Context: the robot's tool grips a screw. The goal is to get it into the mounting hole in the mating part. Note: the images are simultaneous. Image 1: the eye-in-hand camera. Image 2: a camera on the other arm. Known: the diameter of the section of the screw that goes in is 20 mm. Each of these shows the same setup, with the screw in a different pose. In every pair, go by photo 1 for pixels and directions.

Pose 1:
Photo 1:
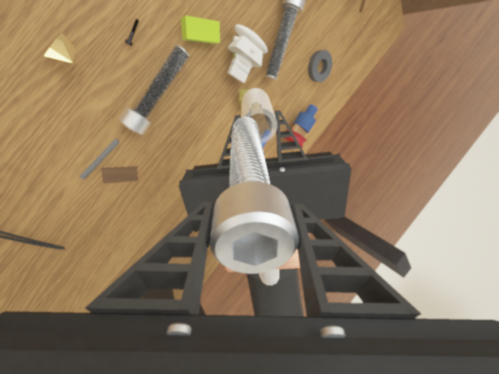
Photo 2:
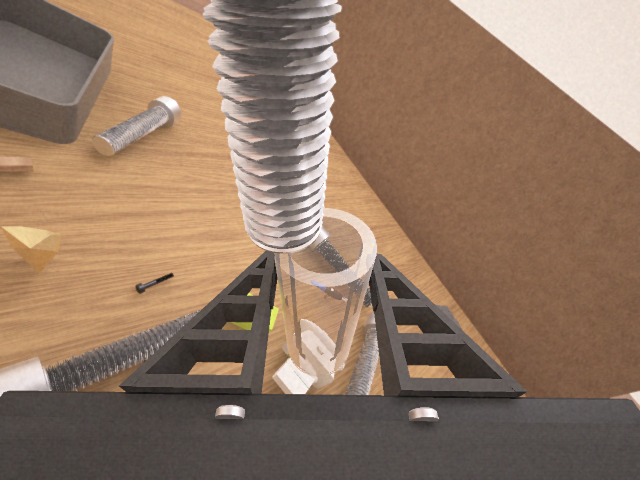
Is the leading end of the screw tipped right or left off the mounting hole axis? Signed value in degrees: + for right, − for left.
-2
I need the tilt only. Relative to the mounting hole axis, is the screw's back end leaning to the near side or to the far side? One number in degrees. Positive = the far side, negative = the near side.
0
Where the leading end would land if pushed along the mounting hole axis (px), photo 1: (245, 126)

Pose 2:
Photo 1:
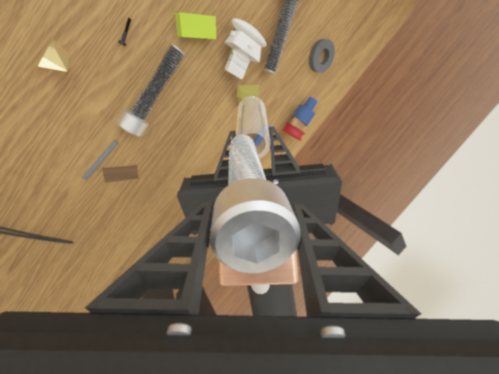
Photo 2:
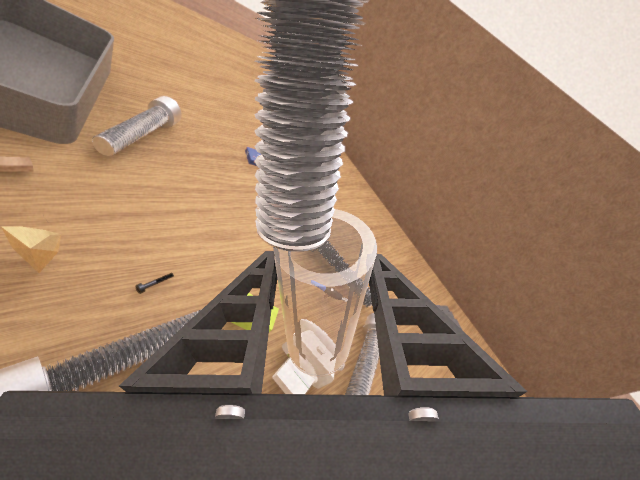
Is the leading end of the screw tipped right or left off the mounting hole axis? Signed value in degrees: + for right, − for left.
-4
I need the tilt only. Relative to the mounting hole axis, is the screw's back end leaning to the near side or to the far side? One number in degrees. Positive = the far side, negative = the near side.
-15
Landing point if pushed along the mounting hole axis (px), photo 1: (242, 144)
